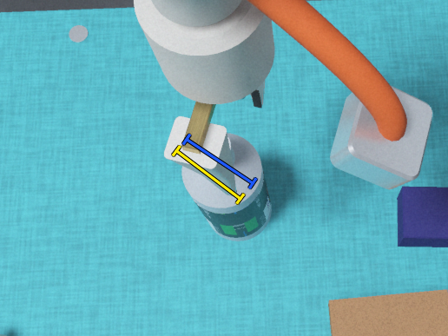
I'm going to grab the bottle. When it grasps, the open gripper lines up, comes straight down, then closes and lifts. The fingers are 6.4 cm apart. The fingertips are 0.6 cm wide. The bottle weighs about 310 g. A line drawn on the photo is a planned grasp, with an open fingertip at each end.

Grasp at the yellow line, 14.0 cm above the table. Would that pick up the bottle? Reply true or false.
false
